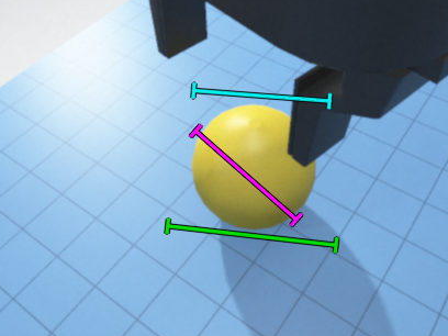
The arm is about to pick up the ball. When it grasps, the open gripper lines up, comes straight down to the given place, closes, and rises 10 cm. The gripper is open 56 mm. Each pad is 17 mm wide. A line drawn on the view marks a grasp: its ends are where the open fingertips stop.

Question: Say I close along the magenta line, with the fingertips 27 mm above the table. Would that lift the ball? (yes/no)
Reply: yes
